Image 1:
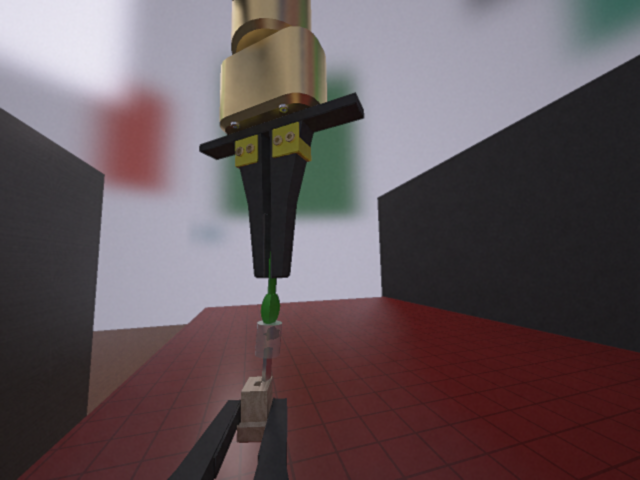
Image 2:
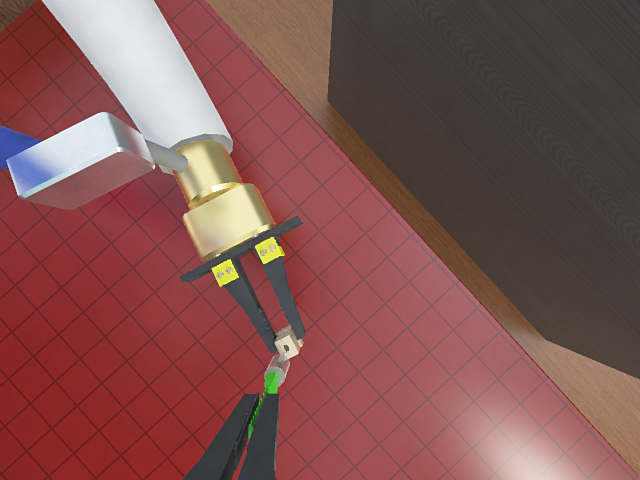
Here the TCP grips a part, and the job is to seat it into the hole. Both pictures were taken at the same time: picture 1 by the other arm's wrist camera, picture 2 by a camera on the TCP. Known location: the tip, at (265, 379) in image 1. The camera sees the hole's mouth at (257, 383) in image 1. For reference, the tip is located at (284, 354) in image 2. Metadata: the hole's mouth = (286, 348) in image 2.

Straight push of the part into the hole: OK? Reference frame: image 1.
No. Tilt the part's back end 4° left, pivoting on its tip. Roll it 23° counterclockwise, as seen from its back end. Shift the part 4 mm left and 2 mm toward the camera. Then push it straight in.
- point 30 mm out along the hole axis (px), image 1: (258, 325)
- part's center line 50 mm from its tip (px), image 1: (272, 287)
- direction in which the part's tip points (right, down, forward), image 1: [-0.05, 0.99, -0.11]
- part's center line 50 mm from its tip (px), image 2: (266, 396)
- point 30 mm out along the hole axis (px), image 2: (280, 367)
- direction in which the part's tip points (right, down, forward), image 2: [0.06, -0.02, 1.00]
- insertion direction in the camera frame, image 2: [0.00, 0.03, 1.00]
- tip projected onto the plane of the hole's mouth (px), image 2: (284, 354)
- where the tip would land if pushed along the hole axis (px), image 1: (265, 380)
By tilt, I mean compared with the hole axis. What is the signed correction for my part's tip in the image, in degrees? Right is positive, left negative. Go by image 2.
-2°
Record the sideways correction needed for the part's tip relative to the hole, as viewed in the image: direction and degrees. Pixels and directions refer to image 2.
Left, 2°
